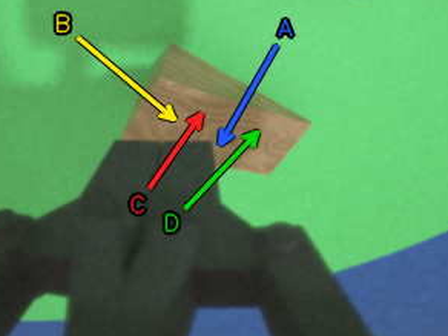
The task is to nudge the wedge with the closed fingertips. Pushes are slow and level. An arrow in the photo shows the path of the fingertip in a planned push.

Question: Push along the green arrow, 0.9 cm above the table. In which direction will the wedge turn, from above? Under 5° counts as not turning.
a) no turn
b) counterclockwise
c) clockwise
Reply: b
